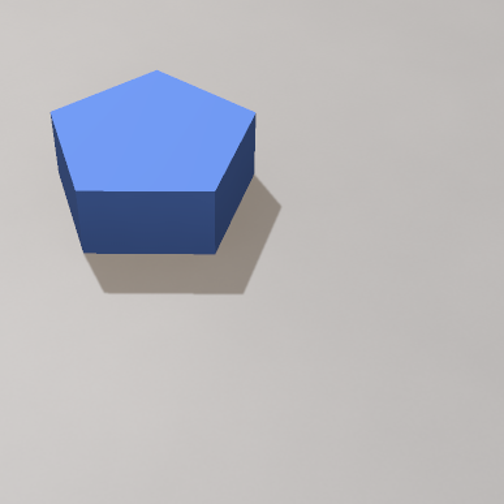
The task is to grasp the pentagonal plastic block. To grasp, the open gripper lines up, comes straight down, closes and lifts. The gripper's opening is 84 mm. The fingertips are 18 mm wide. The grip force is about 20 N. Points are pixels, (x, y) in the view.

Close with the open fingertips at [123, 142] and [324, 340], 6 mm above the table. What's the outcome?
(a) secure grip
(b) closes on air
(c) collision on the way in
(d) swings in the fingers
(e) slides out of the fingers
c
